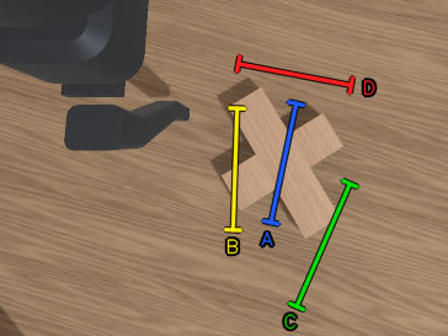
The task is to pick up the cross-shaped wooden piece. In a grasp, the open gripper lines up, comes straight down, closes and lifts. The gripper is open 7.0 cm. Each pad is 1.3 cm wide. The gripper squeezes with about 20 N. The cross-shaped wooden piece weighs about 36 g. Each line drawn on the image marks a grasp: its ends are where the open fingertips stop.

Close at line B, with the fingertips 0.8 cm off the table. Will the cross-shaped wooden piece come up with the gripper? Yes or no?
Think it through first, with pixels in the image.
Open fingertips: (237, 108) and (233, 229)
Way in: a finger hits the cross-shaped wooden piece at (243, 105).
Answer: No
